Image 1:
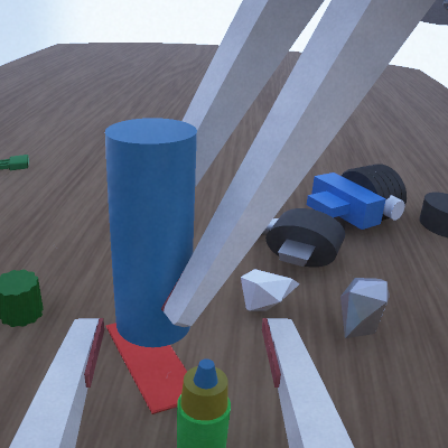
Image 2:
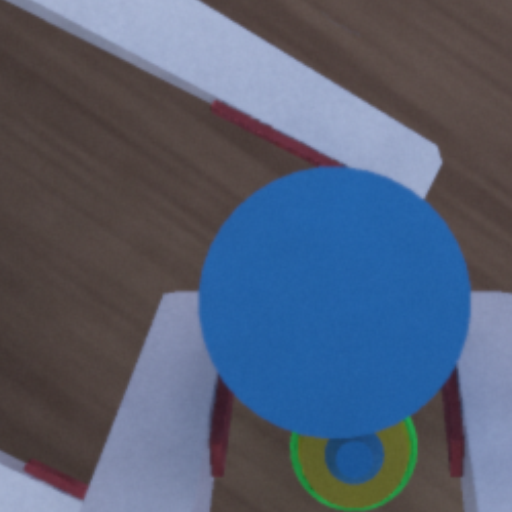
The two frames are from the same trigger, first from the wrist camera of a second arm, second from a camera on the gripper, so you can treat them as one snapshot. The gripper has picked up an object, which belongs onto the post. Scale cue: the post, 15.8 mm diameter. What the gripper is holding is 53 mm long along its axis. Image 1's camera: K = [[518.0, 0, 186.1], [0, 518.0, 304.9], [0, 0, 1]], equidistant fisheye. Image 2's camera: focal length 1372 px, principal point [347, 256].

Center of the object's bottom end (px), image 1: [153, 324]
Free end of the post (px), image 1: [206, 363]
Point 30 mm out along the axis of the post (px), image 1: [211, 283]
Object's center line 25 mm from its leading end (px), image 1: [152, 241]
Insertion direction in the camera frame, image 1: [-0.02, 0.81, 0.59]
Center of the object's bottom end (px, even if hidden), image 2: [339, 312]
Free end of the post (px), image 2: [354, 459]
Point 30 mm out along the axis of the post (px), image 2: [355, 485]
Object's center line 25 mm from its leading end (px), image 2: [337, 308]
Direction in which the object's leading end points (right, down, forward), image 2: [0.00, 0.06, 1.00]
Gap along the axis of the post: 23 mm
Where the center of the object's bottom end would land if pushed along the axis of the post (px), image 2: [340, 315]
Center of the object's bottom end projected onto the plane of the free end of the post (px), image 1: [154, 385]

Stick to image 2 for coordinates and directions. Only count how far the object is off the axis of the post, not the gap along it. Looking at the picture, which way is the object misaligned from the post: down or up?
Up

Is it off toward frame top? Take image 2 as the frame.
Yes

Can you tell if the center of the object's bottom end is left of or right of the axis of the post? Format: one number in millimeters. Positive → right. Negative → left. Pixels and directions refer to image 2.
-2

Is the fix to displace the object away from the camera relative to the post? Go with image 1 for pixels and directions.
Yes

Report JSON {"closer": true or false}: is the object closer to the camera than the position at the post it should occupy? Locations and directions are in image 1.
{"closer": true}
